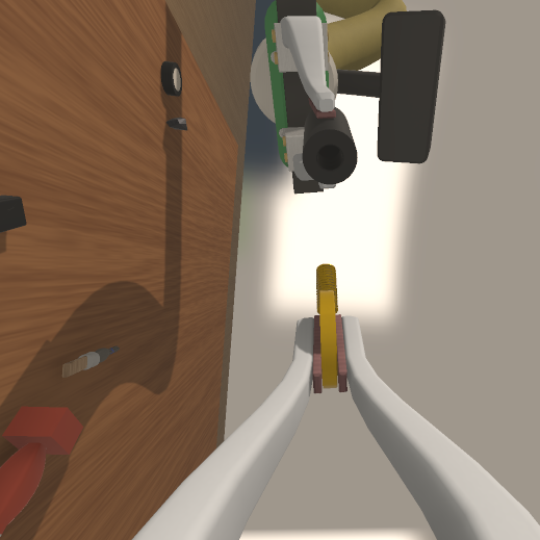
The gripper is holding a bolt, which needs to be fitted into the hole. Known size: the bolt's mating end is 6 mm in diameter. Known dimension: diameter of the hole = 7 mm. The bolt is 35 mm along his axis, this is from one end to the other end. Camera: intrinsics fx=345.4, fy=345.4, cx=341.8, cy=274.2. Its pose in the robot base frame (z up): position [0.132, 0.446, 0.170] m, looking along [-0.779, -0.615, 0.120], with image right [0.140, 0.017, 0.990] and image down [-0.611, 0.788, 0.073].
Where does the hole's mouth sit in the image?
(330, 158)

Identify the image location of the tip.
(326, 269)

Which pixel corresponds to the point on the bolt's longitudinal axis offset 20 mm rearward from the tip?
(328, 328)

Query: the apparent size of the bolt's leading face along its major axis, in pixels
19 px

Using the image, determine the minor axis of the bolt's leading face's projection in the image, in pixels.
12 px

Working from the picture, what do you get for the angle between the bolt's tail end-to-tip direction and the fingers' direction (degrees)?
28°

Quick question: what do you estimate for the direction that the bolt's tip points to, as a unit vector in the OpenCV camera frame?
[-0.06, -0.80, 0.60]

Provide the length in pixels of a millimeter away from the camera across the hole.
3.6

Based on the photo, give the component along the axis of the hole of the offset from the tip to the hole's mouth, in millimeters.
12.0 mm

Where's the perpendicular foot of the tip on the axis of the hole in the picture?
(332, 174)

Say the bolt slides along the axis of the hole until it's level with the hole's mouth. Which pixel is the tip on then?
(324, 247)

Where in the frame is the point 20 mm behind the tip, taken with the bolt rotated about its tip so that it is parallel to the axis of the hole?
(328, 315)

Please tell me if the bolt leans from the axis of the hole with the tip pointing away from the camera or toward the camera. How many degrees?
toward, 16°

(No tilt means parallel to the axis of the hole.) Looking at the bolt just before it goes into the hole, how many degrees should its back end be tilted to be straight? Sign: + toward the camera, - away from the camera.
+16°

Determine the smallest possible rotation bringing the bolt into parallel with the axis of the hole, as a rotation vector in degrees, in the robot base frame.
[-1, 1, -16]

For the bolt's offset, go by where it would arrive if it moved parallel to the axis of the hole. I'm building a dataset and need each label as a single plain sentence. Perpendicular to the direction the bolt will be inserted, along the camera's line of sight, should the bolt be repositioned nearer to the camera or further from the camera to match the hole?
It should be repositioned nearer to the camera.

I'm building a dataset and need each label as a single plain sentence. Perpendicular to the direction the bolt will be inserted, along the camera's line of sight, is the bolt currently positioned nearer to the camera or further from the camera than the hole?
It is positioned further from the camera.

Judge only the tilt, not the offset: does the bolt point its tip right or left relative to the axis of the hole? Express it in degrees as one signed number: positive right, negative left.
1

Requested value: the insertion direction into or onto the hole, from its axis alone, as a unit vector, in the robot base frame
[-0.26, -0.97, -0.02]

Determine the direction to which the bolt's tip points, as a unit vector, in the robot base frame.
[0.01, -1.00, -0.04]

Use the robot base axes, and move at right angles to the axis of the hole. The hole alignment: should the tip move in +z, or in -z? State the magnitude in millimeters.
-z, 1.5 mm

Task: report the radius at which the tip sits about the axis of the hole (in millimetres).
29.3 mm
